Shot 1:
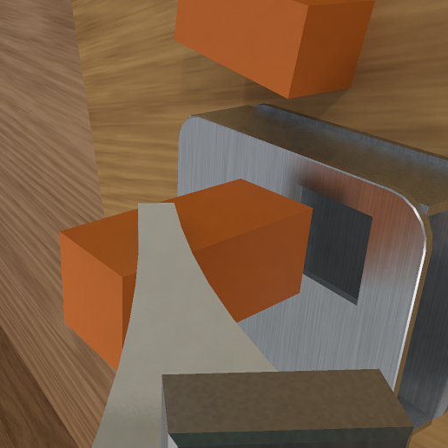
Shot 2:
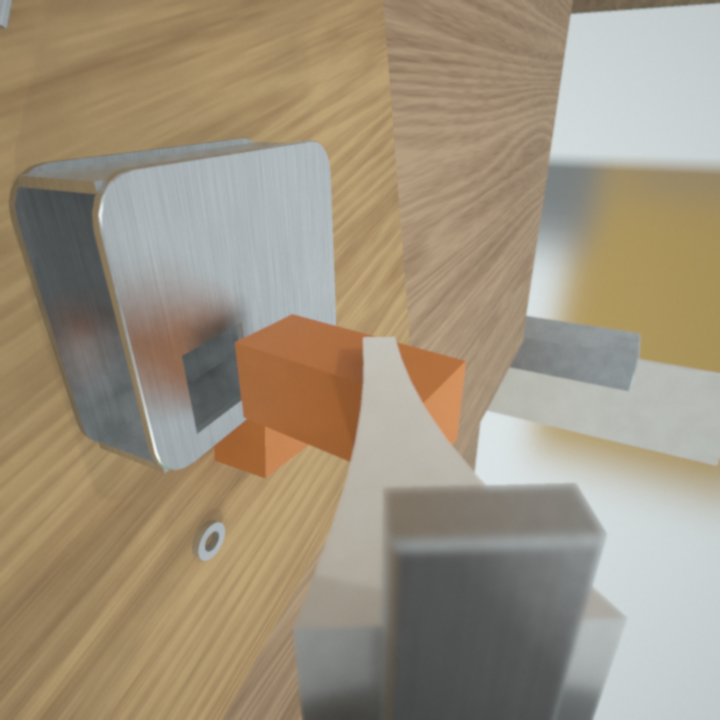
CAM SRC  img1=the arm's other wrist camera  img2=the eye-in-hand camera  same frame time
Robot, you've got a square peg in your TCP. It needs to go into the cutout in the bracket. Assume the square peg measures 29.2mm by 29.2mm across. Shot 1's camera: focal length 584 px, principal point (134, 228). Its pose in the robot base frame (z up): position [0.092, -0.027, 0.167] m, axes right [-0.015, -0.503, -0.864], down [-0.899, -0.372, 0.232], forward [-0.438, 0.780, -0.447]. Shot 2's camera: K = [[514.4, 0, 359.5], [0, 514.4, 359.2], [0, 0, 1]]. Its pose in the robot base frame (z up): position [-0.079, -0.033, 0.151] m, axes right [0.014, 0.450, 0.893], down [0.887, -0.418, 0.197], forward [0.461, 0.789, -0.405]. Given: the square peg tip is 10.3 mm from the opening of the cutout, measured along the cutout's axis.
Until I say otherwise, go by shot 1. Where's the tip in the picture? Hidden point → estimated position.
(269, 234)

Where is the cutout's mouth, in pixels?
(325, 243)

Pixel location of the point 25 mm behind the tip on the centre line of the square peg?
(212, 256)

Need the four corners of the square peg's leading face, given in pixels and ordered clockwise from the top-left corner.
(240, 178), (312, 208), (299, 292), (233, 256)

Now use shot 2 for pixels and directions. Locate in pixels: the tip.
(268, 364)

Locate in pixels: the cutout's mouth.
(220, 376)

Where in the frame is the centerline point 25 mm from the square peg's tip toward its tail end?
(324, 383)

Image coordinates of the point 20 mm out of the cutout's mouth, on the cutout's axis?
(267, 389)

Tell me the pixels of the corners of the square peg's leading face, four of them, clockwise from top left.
(234, 342), (292, 313), (296, 382), (243, 417)

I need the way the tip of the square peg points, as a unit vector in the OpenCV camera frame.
[-0.84, -0.25, 0.48]

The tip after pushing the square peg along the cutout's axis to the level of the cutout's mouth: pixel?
(245, 358)

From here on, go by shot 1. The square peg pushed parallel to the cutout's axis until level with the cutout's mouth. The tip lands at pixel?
(293, 227)

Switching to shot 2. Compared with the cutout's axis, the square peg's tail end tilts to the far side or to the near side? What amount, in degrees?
4.3° to the near side

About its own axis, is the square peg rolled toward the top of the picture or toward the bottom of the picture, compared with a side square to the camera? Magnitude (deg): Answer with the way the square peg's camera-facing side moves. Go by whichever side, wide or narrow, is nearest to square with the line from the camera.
35.7° down

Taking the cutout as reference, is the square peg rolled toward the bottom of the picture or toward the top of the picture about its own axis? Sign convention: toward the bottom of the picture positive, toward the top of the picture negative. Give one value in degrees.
-0.8

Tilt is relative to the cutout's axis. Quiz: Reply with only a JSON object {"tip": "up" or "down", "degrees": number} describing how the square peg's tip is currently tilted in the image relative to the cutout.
{"tip": "up", "degrees": 4.2}

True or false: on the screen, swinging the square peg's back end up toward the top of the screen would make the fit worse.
False

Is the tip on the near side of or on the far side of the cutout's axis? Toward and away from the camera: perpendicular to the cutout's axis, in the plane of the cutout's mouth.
Far side

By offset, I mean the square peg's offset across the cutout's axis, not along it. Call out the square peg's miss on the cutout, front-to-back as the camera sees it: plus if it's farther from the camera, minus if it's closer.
+11.4 mm
